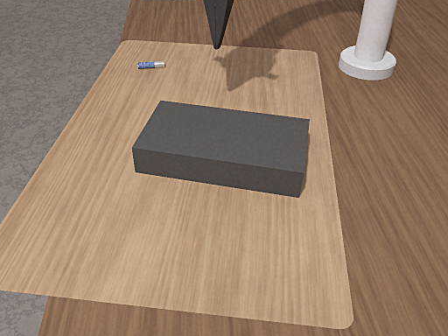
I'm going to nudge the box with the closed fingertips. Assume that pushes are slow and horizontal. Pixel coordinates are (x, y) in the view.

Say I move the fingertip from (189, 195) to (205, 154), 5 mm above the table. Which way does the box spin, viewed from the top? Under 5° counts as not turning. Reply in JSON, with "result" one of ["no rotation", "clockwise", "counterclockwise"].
{"result": "clockwise"}
